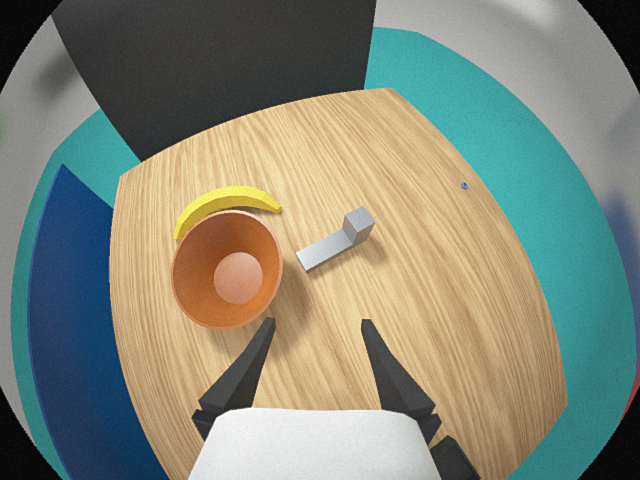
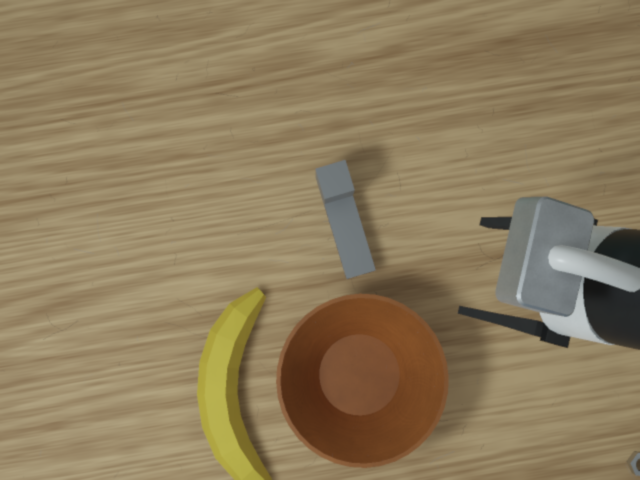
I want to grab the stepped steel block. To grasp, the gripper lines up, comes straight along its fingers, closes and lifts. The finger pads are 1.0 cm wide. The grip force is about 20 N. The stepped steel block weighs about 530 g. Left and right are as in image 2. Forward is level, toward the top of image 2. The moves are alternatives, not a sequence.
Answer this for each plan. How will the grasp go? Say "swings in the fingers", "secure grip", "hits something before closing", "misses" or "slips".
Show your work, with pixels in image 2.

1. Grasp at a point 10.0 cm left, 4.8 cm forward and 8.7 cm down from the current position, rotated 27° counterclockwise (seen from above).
Open fingertips: (331, 179) and (347, 250)
Their height above the table: 2.4 cm
Way in: a finger hits the stepped steel block at (348, 171).
Answer: hits something before closing

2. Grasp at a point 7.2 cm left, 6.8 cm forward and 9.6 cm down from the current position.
Open fingertips: (361, 228) and (379, 159)
Their height above the table: 1.5 cm
Way in: a finger hits the stepped steel block at (364, 234).
Answer: hits something before closing

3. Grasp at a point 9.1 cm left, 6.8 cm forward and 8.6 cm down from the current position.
Open fingertips: (340, 227) and (358, 157)
Their height above the table: 2.5 cm
Way in: clear.
The fingers overlap it by 1.6 cm from their tips.
They meet a corner or a slope.
That's too steep for friction to hold.
Answer: slips

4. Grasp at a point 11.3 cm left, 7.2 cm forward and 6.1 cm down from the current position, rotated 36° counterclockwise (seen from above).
Open fingertips: (310, 149) and (338, 218)
Their height above the table: 5.0 cm
Way in: clear.
The fingers overlap it by 0.7 cm from their tips.
Width at the pads: 2.7 cm
Once gripped, the pads press on it head-on.
Weight: about 530 g
Center of mass: (341, 208)
The pads can hold that.
Answer: secure grip

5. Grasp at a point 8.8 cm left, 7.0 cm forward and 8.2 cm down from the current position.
Open fingertips: (344, 224) and (362, 154)
Their height above the table: 2.8 cm
Way in: clear.
The fingers overlap it by 1.1 cm from their tips.
They meet a corner or a slope.
That's too steep for friction to hold.
Answer: slips
